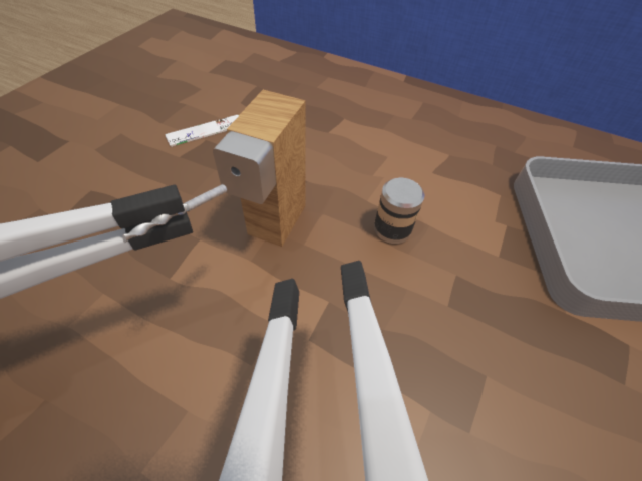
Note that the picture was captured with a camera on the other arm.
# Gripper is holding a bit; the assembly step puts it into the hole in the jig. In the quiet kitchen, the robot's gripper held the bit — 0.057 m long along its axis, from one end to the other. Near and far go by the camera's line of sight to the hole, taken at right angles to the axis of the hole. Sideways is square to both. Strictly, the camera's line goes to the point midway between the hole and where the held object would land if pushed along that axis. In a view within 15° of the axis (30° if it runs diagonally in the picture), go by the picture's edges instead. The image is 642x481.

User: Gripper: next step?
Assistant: Tilt the bit's back end 17.1° right and 11.8° farther from the camera, pivoting on its leading end. Shift the bit 1 mm left and 10 mm farther from the camera. Then push it straight in.
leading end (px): (223, 188)
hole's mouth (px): (235, 171)
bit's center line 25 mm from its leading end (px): (187, 207)
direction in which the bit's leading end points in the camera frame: [0.46, -0.44, 0.77]
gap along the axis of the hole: 20 mm
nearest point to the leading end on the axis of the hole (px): (215, 196)
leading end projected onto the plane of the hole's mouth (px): (243, 163)
